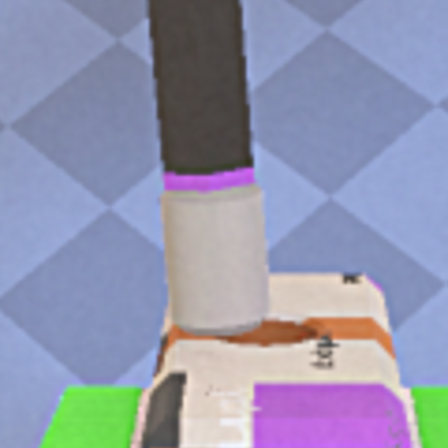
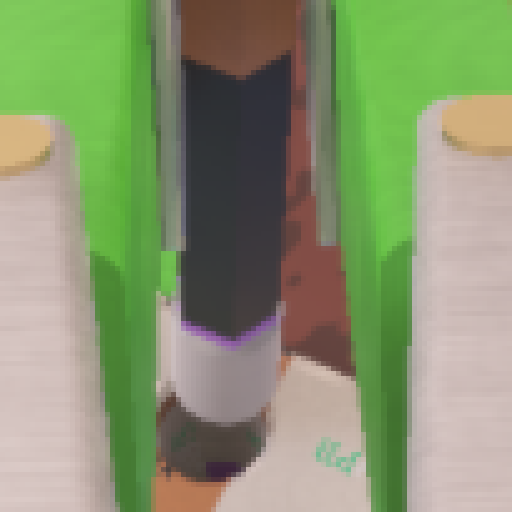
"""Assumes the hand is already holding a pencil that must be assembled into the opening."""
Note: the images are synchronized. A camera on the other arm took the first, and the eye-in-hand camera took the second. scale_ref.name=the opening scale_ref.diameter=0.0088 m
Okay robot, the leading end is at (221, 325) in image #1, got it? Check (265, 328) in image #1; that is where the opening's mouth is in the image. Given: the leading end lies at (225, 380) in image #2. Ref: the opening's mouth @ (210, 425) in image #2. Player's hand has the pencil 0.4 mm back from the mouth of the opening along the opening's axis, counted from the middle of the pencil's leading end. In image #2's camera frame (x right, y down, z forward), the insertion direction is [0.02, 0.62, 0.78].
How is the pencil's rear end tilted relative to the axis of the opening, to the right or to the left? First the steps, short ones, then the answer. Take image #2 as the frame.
Leading end at (225, 380)
30 mm back along its center line: (231, 165)
If it were straight, that would be at (210, 186)
The difference has a component of 22.5 px to the right
At about 14.67 px/mm, that's 22.5 / 14.67 = 1.5 mm
Its rear end leans asin(1.5 / 30) = 3° that way, so its leading end points to the left
So: right
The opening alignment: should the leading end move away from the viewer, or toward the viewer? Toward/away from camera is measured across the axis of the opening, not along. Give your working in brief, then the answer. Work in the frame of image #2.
Image #2: leading end at (225, 380), opening at (210, 425)
Image #1: leading end at (221, 325), opening at (265, 328)
Let g be the gap along the axis, d the offset away from image #2's camera, and s the offset to the right in image #2
s ≈ 1.4 mm
In image #2 it looks 3.2 mm out along the axis: 0.41 g + 0.91 d - 0.01 s = 3.2
In image #1 it looks 0.2 mm out along the axis: 0.96 g - 0.15 d + 0.25 s = 0.2
Solving: g = 0.4 mm, d = 3.4 mm
So: toward
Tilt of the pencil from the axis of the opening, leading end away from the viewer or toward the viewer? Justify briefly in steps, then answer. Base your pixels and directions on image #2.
Leading end at (225, 380)
30 mm back along its center line: (231, 165)
If it were straight, that would be at (210, 186)
The difference has a component of 19.7 px away from the viewer
At about 12.84 px/mm, that's 19.7 / 12.84 = 1.5 mm
Its rear end leans asin(1.5 / 30) = 3° that way, so its leading end points toward the viewer
So: toward
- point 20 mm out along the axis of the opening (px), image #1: (265, 84)
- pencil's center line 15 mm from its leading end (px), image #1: (206, 144)
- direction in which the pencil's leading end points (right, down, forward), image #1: [0.07, 0.94, 0.34]
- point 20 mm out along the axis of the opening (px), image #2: (199, 304)
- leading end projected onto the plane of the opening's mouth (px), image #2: (225, 382)
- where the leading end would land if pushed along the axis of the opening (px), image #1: (221, 330)
